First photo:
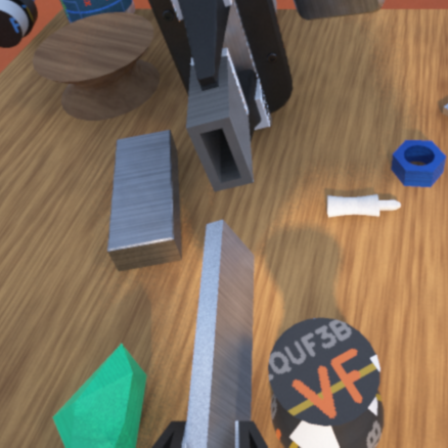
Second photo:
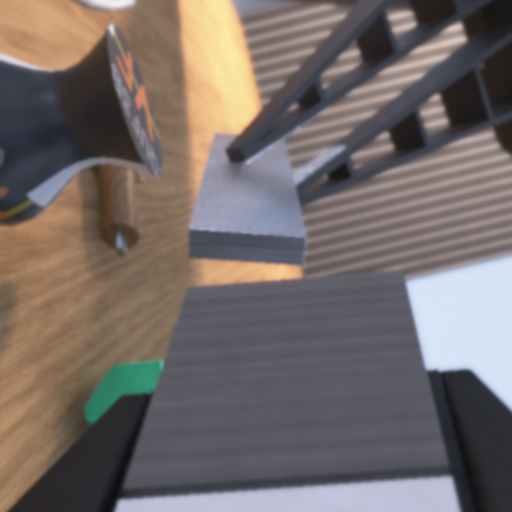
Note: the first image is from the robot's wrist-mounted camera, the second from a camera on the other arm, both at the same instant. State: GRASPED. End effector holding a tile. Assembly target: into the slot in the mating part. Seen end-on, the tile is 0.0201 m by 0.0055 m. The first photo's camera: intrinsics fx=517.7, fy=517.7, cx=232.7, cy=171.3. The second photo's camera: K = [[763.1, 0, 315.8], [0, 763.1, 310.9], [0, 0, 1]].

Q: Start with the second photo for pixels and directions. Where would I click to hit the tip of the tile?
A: (247, 247)
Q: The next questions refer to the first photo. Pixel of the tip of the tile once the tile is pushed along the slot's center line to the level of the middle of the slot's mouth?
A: (229, 177)
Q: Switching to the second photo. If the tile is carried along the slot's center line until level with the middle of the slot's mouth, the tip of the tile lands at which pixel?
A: (231, 330)
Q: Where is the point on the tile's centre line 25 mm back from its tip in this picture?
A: (247, 209)
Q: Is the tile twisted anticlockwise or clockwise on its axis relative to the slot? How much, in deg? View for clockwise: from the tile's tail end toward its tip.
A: 11.4 deg anticlockwise
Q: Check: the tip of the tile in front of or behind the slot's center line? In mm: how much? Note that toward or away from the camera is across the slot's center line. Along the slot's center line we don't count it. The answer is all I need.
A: 2.3 mm behind
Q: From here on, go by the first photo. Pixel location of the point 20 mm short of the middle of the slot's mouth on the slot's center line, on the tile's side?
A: (221, 198)
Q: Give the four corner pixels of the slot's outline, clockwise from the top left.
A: (199, 133), (222, 127), (241, 177), (220, 183)
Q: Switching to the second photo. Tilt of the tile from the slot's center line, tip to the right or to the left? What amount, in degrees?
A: 3.6 deg right
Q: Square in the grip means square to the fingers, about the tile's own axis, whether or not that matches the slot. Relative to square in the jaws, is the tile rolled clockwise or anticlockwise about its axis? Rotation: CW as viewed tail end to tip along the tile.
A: Anticlockwise
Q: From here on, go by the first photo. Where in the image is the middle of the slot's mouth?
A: (221, 156)
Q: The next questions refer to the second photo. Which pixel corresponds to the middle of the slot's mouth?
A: (300, 324)
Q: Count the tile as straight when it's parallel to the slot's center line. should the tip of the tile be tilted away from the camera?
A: yes
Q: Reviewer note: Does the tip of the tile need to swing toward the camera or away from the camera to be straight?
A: The tip needs to swing 6.6° away from the camera.
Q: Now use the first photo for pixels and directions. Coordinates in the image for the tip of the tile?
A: (231, 239)
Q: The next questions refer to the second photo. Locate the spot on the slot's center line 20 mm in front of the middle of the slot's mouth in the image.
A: (302, 263)
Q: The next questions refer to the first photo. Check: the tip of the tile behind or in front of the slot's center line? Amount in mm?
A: 9.3 mm behind
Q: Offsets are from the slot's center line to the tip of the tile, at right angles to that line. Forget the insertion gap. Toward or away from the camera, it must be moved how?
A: Toward the camera
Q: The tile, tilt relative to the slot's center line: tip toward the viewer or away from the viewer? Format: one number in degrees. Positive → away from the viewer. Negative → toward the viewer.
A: -6.4
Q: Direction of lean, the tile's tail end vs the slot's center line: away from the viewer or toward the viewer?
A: Away
